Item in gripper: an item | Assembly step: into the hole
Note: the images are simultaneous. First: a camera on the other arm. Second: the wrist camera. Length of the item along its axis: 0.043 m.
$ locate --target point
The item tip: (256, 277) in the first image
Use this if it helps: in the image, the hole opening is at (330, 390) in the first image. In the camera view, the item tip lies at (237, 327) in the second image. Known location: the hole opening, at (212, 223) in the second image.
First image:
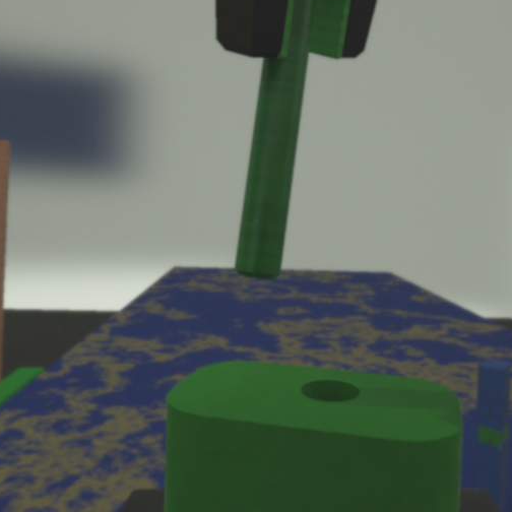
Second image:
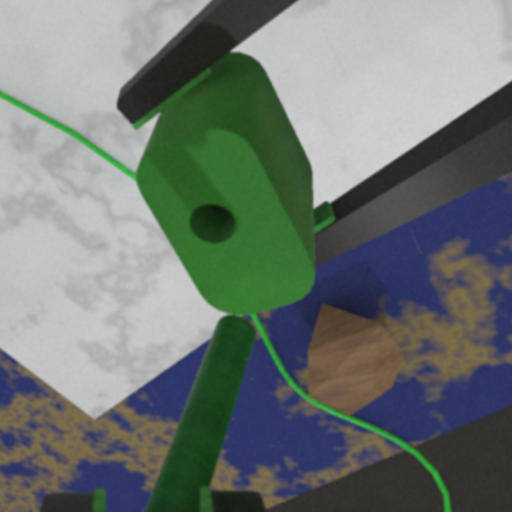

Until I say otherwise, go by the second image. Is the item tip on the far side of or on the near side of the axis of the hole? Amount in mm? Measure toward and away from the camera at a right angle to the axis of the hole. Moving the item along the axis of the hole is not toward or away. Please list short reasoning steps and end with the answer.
The second image: tip at (237, 327), hole at (212, 223)
The first image: tip at (256, 277), hole at (330, 390)
Let g be the gap along the axis, d the offset away from the second image's camera, and s the offset to the right in the second image
s ≈ 5.0 mm
In the second image it looks 11.5 mm out along the axis: 0.58 g + 0.82 d - 0.04 s = 11.5
In the first image it looks 10.8 mm out along the axis: 0.94 g + 0.23 d - 0.25 s = 10.8
Solving: g = 11.3 mm, d = 6.3 mm
=> 6.3 mm to the far side
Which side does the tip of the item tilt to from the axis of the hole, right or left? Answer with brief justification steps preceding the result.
Tip at (237, 327)
20 mm back along its center line: (188, 469)
If it were straight, that would be at (219, 476)
The difference has a component of 31.9 px left
At about 10.64 px/mm, that's 31.9 / 10.64 = 3.0 mm
Its rear end leans asin(3.0 / 20) = 9° that way, so its tip points right
=> Right
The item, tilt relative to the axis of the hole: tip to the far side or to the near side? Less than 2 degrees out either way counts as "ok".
ok
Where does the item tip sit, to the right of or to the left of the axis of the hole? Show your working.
Tip at (237, 327), hole at (212, 223)
Gap along the axis ≈ 11.3 mm
Pushed straight in, it lands at (244, 268)
Its miss has a component of 38.2 px right
Scale that way ≈ 7.62 px/mm
Offset = 38.2 / 7.62 = 5.0 mm
=> Right
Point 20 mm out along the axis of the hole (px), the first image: (336, 196)
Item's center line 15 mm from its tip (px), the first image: (275, 136)
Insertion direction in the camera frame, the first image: [-0.03, 1.00, 0.03]
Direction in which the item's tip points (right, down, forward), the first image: [-0.12, 0.99, -0.09]
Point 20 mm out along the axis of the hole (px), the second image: (190, 332)
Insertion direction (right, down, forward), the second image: [0.19, -0.45, 0.87]
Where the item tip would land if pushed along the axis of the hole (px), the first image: (253, 384)
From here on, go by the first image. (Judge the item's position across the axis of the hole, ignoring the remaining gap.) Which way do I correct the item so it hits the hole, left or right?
right
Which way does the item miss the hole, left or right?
left
